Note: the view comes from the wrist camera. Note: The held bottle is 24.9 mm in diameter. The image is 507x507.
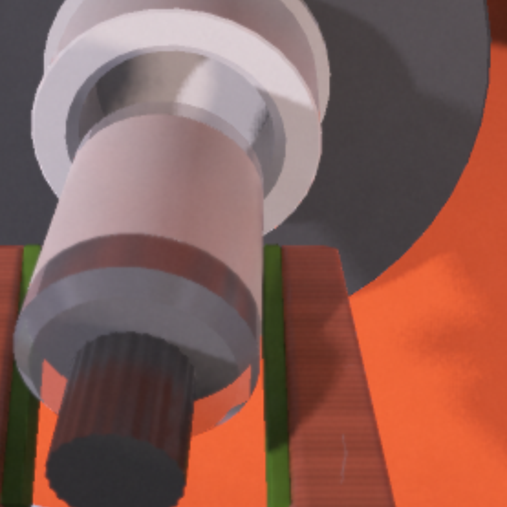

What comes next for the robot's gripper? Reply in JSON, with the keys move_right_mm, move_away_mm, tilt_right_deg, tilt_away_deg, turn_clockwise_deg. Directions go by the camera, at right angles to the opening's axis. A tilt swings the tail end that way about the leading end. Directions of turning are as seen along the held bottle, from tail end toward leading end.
{"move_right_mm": 0.1, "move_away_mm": 1.0, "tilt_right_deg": 0, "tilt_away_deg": 0, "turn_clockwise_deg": 0}
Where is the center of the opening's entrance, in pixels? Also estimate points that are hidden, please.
[175, 145]
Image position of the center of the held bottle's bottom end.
[169, 176]
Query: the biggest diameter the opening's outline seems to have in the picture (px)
199 px
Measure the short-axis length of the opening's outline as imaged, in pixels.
166 px
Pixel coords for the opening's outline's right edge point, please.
[272, 163]
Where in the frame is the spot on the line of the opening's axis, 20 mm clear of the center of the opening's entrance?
[159, 234]
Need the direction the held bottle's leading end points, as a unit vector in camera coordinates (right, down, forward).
[0.07, -0.58, 0.81]
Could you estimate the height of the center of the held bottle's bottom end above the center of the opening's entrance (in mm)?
9.0 mm
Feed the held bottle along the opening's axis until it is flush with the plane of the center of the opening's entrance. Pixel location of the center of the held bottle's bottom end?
[175, 140]
